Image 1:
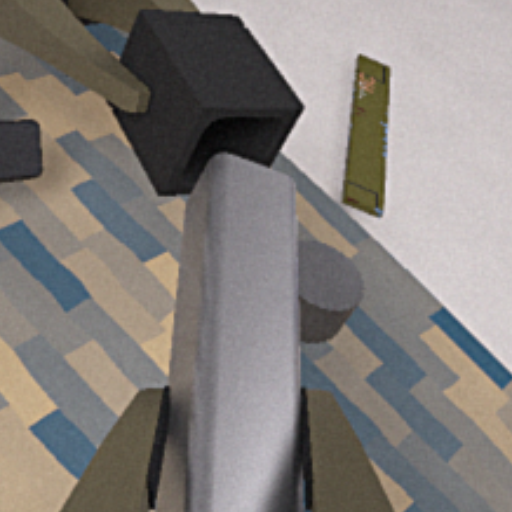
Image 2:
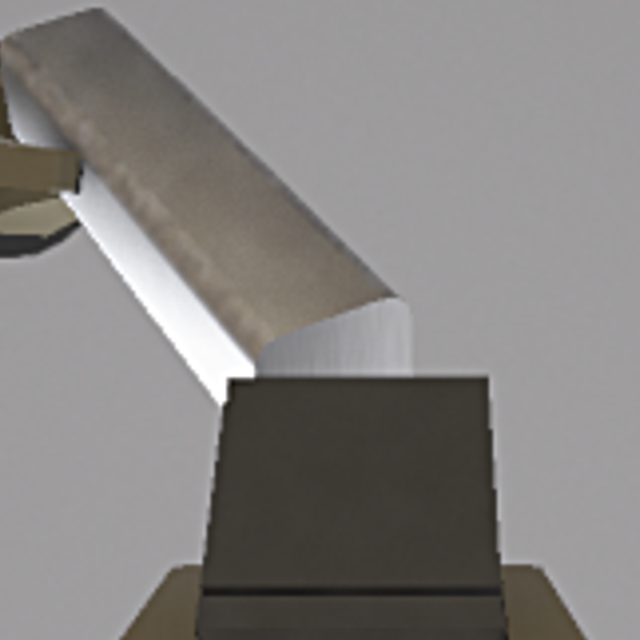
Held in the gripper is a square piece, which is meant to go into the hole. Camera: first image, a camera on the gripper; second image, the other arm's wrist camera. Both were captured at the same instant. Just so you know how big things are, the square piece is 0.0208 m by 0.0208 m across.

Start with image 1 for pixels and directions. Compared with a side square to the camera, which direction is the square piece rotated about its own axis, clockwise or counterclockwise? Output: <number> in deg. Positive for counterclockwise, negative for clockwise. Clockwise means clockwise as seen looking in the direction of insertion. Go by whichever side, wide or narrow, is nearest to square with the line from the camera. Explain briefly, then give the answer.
Across its tip, its midline runs from (197, 182) to (281, 211)
Square to the camera, that would run from (193, 195) to (285, 199)
So it's rolled about 22° clockwise
Final answer: -22
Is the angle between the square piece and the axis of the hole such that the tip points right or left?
Right
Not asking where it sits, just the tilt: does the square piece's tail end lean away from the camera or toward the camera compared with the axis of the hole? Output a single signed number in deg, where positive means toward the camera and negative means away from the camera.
22
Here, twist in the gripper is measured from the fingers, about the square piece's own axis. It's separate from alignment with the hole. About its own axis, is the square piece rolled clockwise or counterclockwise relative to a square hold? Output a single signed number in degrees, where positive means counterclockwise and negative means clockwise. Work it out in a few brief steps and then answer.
Across its tip, its midline runs from (197, 182) to (281, 211)
Square in the fingers, that would run from (193, 197) to (285, 197)
So it's rolled about 25° clockwise
Final answer: -25
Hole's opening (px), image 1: (232, 152)
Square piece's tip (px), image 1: (239, 197)
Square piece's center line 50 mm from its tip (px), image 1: (233, 365)
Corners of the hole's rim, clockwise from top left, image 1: (211, 119), (287, 119), (251, 182), (178, 186)
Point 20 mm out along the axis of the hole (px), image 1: (270, 213)
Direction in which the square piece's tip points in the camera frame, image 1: [0.01, -0.81, 0.59]
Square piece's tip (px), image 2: (336, 386)
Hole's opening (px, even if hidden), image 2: (359, 469)
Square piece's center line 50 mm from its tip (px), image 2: (175, 202)
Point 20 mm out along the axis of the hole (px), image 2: (363, 362)
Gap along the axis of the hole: 12.0 mm
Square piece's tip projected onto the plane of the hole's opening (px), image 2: (333, 453)
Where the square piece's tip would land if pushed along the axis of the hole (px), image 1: (217, 160)
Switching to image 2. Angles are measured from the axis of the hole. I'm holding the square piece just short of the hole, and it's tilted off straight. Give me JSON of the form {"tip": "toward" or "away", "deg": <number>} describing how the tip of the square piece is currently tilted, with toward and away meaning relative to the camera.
{"tip": "toward", "deg": 3}
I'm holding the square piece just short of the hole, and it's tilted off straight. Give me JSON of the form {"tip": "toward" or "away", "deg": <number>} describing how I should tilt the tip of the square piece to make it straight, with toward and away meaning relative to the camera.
{"tip": "away", "deg": 3}
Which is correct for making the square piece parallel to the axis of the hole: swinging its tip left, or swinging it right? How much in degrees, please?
Left, 29°
